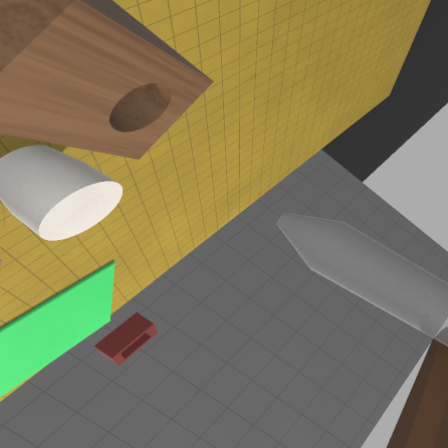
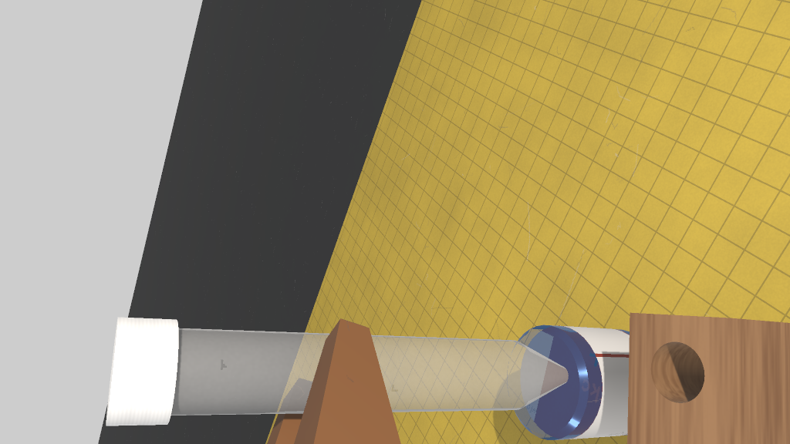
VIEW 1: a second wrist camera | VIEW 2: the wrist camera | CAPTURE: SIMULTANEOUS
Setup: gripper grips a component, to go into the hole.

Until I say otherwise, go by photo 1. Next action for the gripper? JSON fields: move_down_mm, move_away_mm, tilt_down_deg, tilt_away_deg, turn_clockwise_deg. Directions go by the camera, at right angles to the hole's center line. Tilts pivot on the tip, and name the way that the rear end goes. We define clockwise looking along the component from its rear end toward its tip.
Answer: {"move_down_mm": -0.7, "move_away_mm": 0.7, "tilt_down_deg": 8, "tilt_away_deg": 2, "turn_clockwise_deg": 0}
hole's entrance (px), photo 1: [142, 108]
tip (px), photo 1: [281, 218]
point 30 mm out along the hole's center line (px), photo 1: [243, 186]
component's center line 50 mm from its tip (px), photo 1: [444, 312]
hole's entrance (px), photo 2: [676, 372]
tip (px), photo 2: [563, 375]
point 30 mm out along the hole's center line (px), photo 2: [598, 371]
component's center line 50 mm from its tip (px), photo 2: [358, 373]
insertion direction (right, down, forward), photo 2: [0.85, 0.13, 0.52]
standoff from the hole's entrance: 42.6 mm
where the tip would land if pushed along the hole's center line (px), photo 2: [678, 375]
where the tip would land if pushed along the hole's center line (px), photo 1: [138, 108]

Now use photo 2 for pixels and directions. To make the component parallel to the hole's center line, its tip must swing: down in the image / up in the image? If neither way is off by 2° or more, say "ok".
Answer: ok
